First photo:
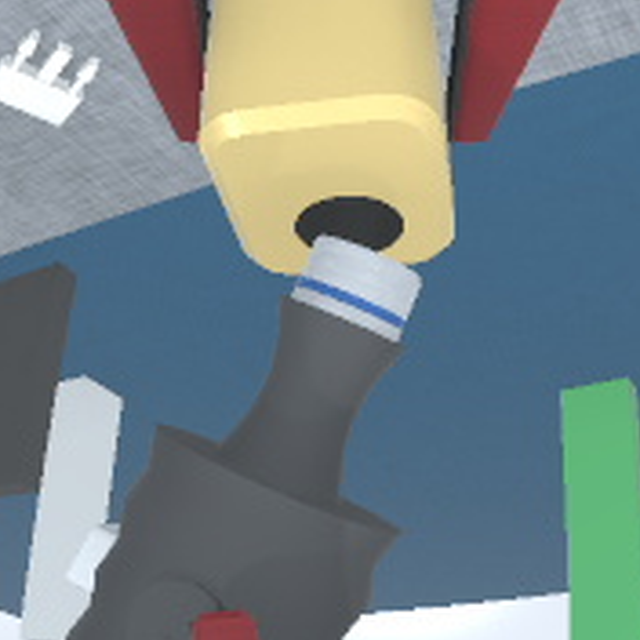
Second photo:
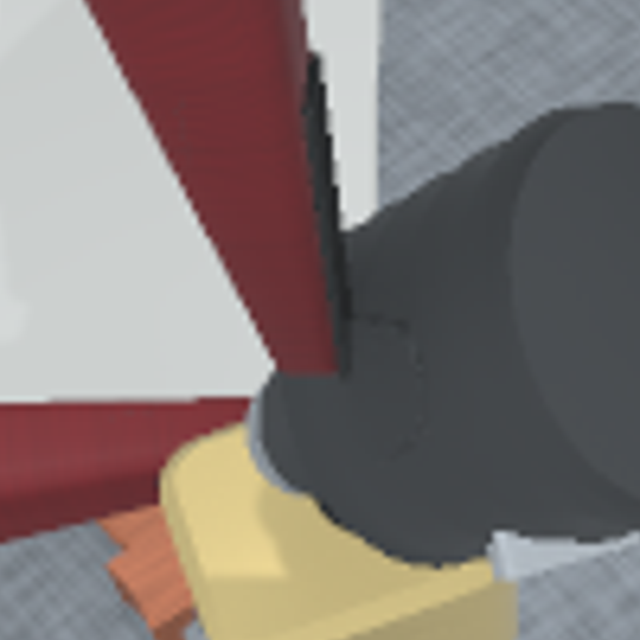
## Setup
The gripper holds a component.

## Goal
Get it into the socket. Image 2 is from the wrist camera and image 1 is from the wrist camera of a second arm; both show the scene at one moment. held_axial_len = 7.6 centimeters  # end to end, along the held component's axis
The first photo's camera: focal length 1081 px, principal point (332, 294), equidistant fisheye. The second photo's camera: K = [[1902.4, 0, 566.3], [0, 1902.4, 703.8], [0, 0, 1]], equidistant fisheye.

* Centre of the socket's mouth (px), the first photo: (349, 227)
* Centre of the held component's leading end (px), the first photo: (370, 257)
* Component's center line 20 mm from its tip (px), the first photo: (308, 401)
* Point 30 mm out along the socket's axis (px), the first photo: (351, 428)
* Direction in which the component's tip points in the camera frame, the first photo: [0.39, -0.92, 0.07]
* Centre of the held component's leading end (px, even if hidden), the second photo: (304, 433)
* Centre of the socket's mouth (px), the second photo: (375, 478)
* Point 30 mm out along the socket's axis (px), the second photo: (351, 344)
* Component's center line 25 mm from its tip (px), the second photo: (393, 400)
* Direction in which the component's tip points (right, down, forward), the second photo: [-0.48, 0.00, 0.88]
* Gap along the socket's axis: 9.3 mm
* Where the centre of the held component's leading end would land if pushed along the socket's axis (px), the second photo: (314, 471)
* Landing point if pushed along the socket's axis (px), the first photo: (368, 198)
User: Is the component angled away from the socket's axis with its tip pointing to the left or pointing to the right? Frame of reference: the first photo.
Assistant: Right
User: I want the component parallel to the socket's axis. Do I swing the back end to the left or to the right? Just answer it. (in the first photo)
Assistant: Right
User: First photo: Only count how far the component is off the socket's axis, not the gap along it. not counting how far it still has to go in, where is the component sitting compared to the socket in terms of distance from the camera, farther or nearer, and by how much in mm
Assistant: nearer, 6.8 mm
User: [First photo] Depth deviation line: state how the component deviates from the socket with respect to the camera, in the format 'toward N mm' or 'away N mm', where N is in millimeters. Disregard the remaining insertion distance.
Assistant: toward 6.8 mm
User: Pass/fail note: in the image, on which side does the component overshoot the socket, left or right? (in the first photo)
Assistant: Right
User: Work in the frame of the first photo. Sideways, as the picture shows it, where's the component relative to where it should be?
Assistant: Too far right
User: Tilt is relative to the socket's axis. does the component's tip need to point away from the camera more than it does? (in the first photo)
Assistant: yes
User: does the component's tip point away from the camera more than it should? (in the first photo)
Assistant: no
